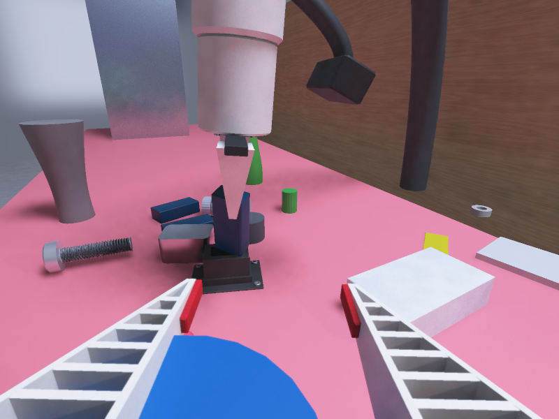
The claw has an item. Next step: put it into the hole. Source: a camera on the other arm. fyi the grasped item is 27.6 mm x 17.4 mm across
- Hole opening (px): [226, 250]
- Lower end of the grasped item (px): [232, 246]
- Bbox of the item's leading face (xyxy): [214, 236, 249, 256]
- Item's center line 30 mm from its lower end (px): [231, 221]
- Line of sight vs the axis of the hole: 61.2°
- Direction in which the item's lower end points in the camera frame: [-0.08, 0.79, 0.61]
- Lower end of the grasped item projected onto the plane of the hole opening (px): [232, 250]
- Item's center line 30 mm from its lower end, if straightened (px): [230, 216]

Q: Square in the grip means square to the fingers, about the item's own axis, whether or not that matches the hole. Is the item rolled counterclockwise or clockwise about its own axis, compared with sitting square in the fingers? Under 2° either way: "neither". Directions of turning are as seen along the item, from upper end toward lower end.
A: Clockwise

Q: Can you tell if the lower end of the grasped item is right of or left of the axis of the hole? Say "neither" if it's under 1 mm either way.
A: Right

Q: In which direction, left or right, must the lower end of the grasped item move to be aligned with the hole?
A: Left

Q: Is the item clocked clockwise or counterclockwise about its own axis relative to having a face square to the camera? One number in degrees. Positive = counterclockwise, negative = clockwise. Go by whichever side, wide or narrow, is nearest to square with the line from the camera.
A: -29.4

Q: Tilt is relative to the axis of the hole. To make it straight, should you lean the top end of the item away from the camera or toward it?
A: away

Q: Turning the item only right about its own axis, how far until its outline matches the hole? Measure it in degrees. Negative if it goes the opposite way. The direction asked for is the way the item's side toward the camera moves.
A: 29.2
